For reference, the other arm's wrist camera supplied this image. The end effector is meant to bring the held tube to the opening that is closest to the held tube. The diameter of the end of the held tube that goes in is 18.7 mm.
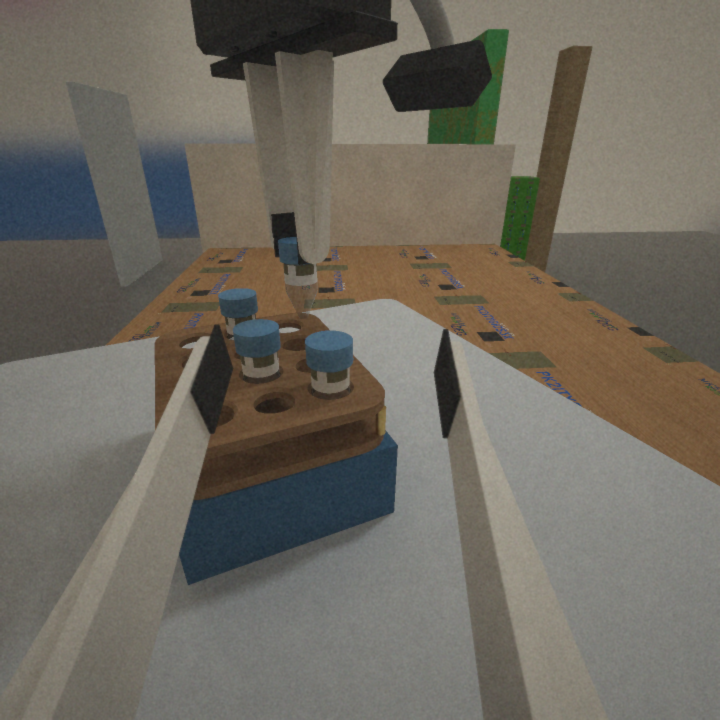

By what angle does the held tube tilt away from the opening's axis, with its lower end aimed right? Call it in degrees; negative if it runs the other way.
0

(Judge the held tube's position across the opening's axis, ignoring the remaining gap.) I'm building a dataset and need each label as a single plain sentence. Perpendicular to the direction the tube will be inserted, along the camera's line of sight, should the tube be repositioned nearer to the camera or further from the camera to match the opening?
It should be repositioned nearer to the camera.

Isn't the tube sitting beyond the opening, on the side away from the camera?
Yes

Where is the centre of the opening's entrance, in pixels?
(298, 342)

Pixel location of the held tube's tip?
(303, 317)

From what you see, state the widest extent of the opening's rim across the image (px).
32 px

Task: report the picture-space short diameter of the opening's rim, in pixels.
13 px

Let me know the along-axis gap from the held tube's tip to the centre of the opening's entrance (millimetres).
13.6 mm

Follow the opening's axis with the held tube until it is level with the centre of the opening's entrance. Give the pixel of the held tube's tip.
(304, 338)
